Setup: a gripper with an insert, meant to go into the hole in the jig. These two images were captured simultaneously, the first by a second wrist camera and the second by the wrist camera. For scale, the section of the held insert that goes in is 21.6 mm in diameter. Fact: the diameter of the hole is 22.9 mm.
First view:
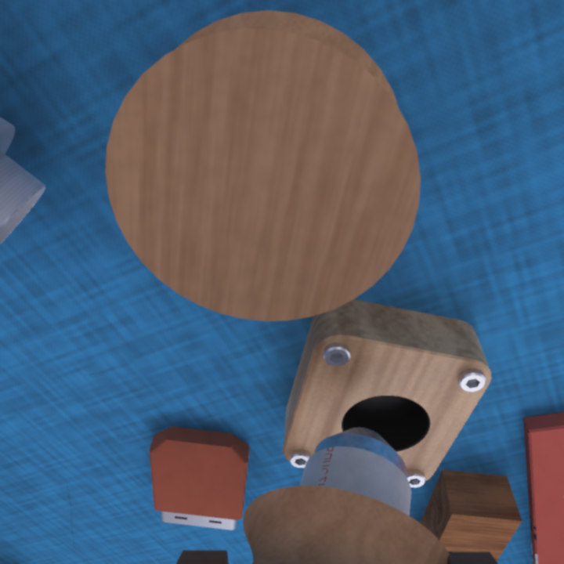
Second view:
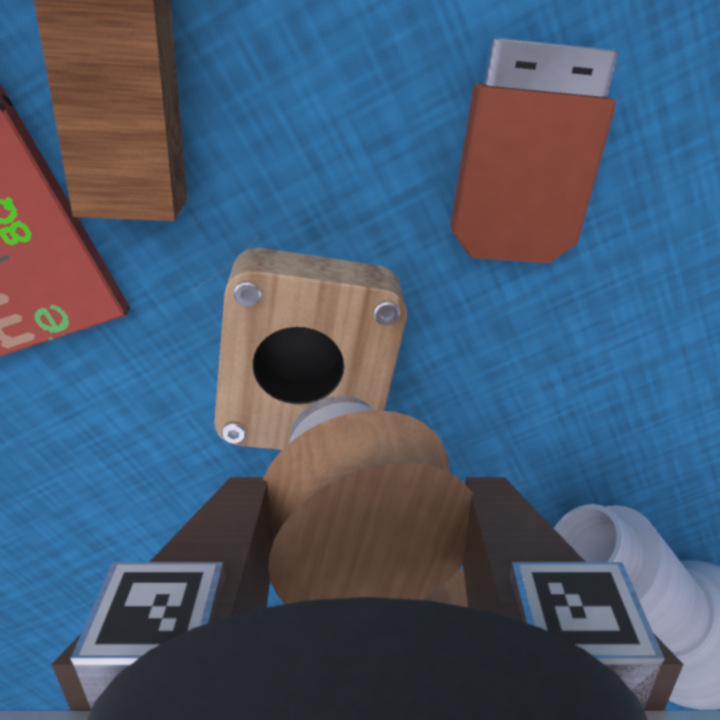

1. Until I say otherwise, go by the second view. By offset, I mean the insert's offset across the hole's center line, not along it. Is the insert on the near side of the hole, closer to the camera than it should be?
No

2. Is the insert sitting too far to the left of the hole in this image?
No

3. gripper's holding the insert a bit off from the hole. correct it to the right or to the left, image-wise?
to the left

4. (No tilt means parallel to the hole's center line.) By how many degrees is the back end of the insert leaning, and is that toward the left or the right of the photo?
12°, toward the right.
